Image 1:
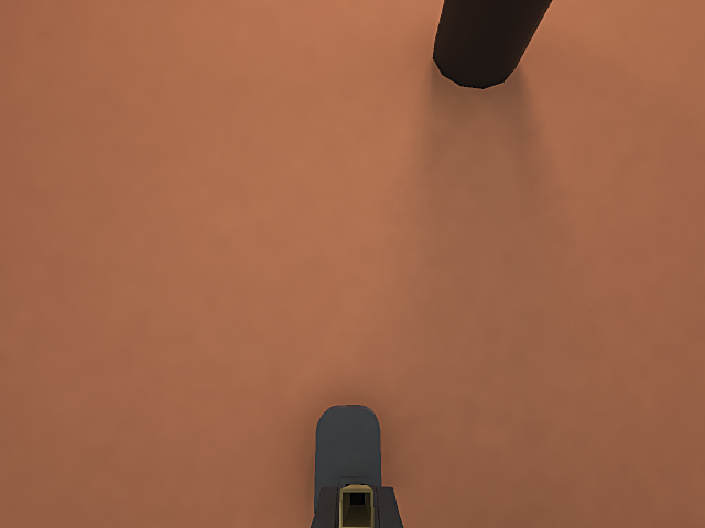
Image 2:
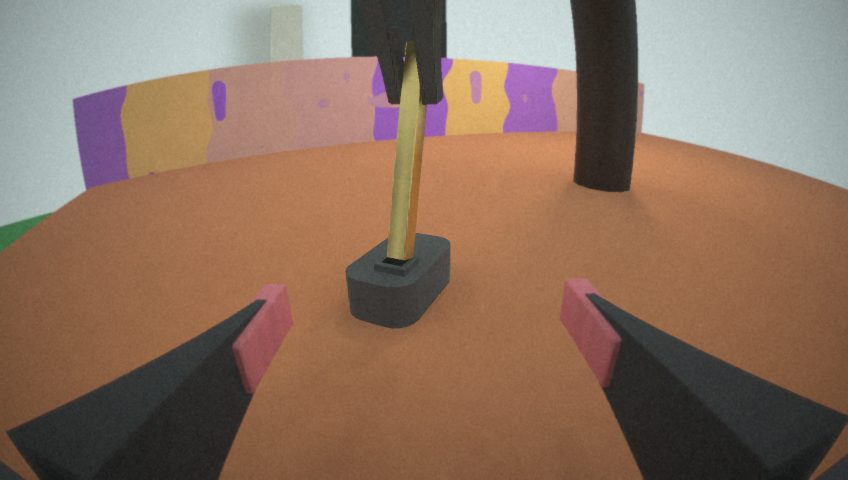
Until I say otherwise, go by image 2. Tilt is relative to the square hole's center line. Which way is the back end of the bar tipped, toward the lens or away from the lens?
Away from the lens
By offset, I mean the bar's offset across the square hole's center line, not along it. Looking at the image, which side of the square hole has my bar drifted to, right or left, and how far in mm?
Right, 2 mm
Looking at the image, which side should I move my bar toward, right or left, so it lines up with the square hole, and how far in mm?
Left, 2 mm
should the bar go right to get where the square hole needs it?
no
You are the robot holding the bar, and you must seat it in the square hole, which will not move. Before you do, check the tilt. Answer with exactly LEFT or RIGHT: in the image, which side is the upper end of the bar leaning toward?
RIGHT
